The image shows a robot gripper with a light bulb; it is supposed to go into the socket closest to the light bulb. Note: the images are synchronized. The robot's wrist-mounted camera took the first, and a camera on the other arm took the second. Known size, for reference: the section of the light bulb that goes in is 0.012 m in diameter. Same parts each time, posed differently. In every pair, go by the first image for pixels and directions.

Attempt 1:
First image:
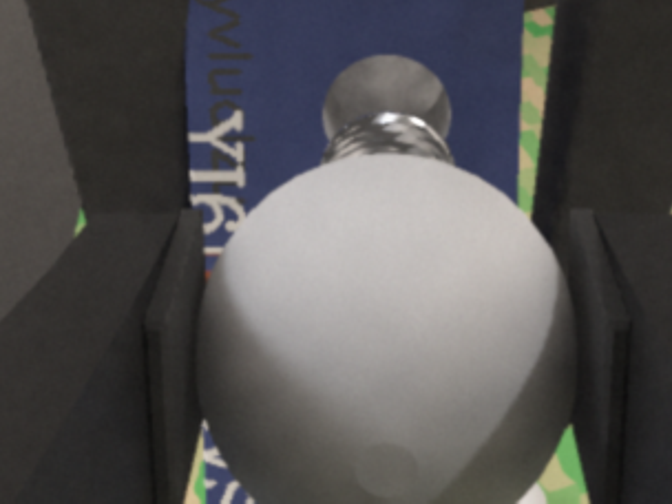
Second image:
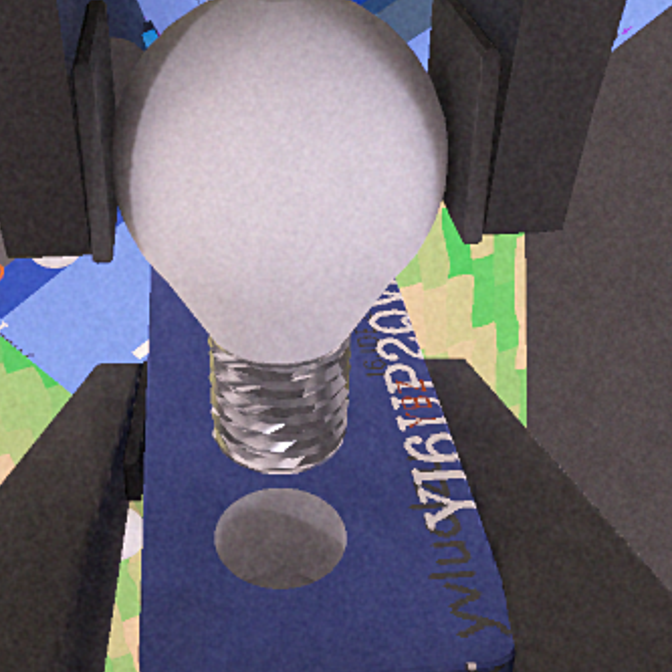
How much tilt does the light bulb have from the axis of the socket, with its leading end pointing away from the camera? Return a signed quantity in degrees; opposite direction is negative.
0

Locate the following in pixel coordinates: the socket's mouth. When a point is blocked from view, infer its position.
[386, 115]

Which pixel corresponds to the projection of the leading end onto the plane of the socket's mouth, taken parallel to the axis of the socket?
[386, 115]

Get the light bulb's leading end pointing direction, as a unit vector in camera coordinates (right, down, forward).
[0.00, -0.27, 0.96]

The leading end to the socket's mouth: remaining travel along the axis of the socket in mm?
12.9 mm

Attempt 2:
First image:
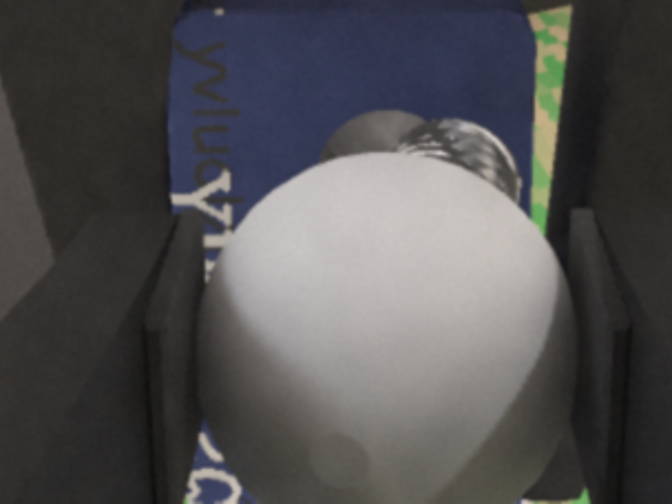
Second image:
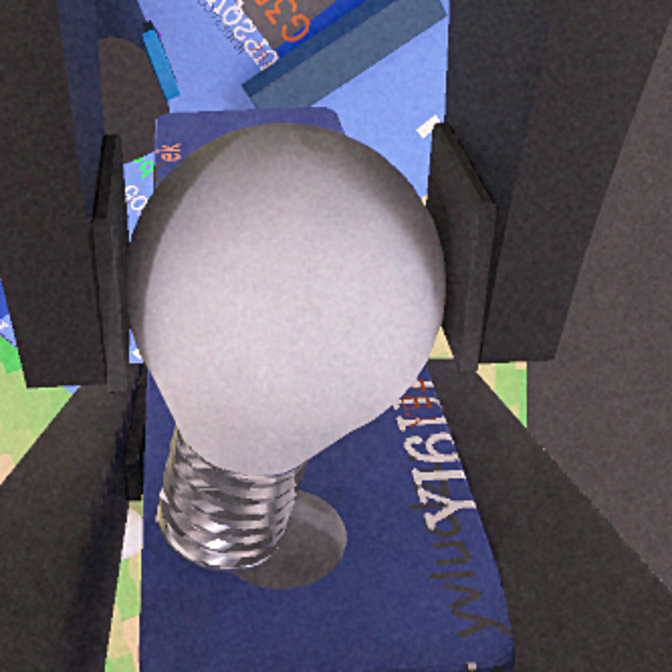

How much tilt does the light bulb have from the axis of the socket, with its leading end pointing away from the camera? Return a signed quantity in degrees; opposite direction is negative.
+2

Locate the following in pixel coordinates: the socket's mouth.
[387, 175]

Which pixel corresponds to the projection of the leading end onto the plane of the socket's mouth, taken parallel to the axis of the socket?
[451, 163]

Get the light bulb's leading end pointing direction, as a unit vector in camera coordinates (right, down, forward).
[0.21, -0.24, 0.95]

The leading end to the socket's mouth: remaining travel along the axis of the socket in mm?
3.3 mm
